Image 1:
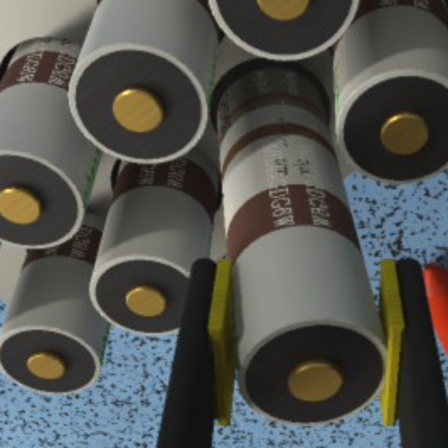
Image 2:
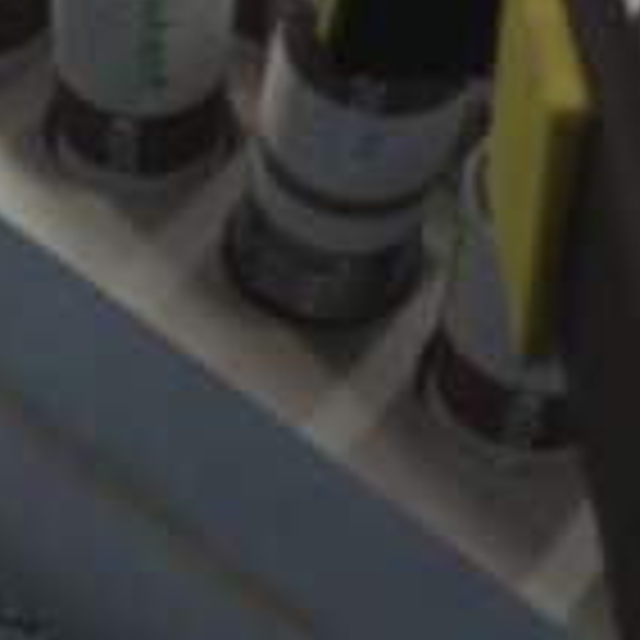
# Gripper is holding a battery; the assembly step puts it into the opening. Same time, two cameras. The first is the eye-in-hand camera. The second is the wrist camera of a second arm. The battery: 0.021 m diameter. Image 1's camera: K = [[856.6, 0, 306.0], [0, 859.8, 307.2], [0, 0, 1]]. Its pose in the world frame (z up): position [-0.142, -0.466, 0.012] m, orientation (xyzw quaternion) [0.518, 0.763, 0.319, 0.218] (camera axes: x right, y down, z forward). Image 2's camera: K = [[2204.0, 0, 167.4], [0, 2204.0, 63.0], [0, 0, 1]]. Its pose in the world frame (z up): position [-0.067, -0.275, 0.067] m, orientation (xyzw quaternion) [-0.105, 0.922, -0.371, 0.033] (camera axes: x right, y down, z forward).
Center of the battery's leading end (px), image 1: [270, 117]
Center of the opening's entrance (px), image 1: [270, 112]
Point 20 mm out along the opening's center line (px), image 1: [266, 174]
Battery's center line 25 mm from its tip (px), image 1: [283, 189]
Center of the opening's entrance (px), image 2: [322, 248]
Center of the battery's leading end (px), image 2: [322, 242]
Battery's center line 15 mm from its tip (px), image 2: [342, 169]
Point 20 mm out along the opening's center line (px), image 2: [335, 134]
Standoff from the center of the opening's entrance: 1.4 mm
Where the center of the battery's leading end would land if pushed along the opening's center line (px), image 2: [321, 249]
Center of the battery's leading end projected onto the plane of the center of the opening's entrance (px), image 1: [271, 113]

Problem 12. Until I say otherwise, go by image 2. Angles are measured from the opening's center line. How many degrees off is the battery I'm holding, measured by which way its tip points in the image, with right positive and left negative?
-5°

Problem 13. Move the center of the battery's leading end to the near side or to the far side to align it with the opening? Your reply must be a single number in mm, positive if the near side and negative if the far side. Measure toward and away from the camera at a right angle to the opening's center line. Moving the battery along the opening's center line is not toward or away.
-0.2

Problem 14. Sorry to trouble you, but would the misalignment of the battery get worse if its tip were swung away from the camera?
Yes

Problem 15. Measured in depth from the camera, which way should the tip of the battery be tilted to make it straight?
Toward the camera
